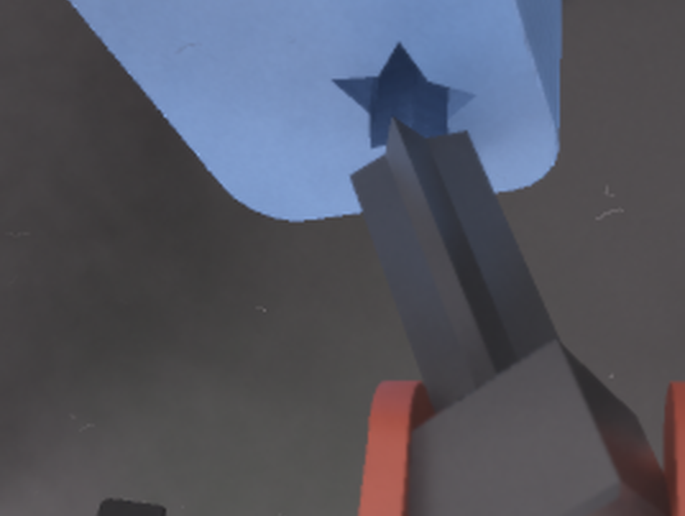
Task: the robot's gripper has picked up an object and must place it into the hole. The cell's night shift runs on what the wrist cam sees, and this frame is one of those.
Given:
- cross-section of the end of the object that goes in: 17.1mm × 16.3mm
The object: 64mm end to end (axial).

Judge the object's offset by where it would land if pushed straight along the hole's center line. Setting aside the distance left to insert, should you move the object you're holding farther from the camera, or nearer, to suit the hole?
Nearer
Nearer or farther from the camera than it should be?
farther
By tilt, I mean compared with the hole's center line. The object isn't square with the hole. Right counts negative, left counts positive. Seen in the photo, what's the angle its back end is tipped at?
-19°
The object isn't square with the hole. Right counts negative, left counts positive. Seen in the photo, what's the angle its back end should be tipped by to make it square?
19°
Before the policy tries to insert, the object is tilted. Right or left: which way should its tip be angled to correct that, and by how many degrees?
Right, 19 degrees
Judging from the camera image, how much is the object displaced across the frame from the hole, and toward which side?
2 mm toward the right
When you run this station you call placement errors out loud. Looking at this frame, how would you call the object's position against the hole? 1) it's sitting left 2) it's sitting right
2
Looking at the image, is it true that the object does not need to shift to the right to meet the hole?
Yes
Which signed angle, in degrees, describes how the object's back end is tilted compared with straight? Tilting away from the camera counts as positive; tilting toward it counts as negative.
-8°
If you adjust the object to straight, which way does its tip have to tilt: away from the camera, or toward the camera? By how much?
Toward the camera, 8 degrees
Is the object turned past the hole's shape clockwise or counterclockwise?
counterclockwise
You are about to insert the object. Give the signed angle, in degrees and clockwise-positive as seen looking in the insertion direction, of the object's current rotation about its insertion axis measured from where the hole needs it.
-13°
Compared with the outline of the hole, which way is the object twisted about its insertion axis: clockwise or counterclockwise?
It's twisted counterclockwise.
